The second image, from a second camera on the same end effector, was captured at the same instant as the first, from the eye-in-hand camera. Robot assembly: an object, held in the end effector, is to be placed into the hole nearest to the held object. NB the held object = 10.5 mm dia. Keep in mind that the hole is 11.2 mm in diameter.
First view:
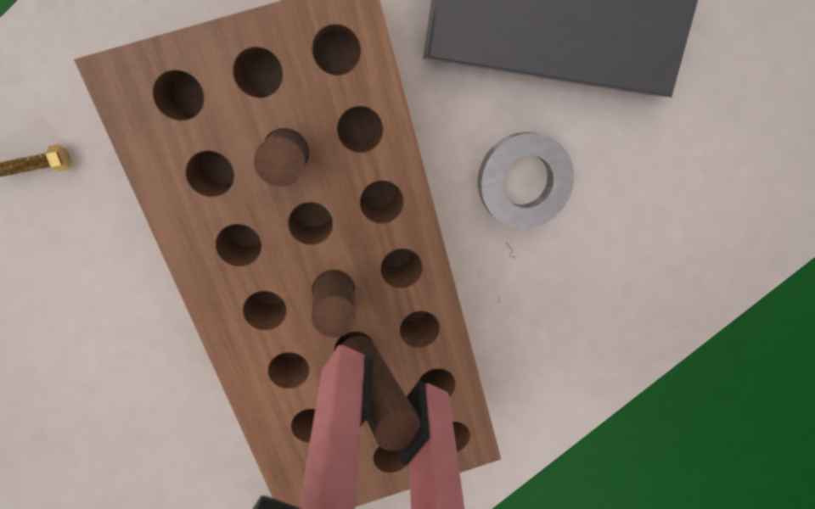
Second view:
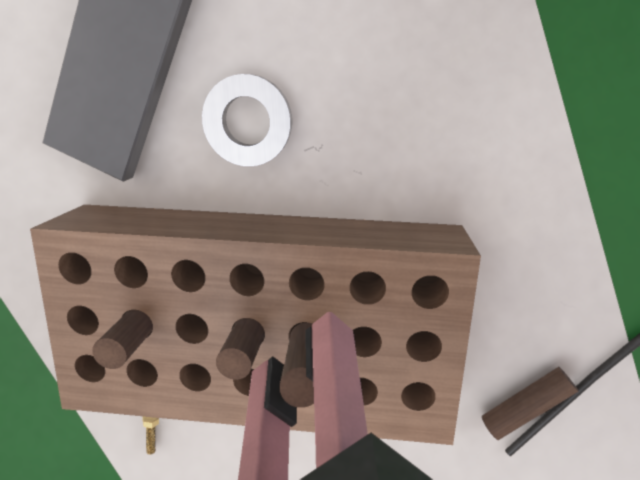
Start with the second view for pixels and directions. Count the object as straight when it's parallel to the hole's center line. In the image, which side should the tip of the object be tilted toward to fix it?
Right
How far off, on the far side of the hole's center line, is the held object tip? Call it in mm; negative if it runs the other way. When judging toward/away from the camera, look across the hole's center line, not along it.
-0.6
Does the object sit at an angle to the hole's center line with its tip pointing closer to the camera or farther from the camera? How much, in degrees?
11.6° farther
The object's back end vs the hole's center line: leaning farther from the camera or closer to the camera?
Closer
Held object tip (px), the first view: (357, 352)
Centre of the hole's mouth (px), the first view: (354, 349)
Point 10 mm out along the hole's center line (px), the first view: (356, 368)
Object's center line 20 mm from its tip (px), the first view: (378, 392)
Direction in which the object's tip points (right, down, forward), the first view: [-0.33, -0.32, 0.89]
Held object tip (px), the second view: (306, 338)
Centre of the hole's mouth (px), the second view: (305, 337)
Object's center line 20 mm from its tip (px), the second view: (303, 363)
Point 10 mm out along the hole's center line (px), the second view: (301, 354)
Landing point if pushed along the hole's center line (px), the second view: (306, 336)
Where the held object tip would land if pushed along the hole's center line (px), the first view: (356, 350)
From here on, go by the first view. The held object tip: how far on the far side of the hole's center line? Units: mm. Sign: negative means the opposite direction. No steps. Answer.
0.3
